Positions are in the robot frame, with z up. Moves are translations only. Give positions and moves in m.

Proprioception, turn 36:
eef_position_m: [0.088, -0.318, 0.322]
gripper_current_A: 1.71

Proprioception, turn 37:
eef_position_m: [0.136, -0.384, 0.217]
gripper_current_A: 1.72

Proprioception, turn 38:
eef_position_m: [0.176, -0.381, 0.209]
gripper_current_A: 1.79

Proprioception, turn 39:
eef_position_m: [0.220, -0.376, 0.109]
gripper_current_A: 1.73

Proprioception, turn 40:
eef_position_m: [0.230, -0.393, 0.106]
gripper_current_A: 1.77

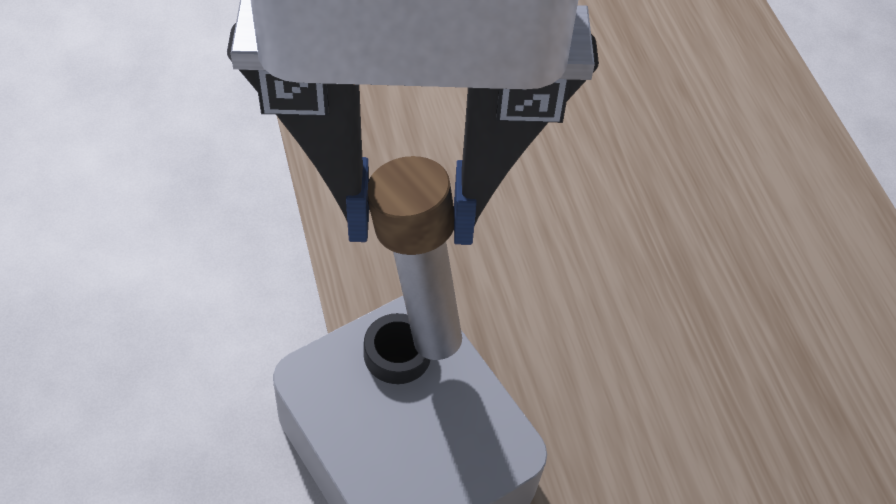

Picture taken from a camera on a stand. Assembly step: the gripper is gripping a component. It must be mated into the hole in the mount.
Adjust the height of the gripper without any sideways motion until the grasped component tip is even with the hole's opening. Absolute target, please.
[0.230, -0.393, 0.098]
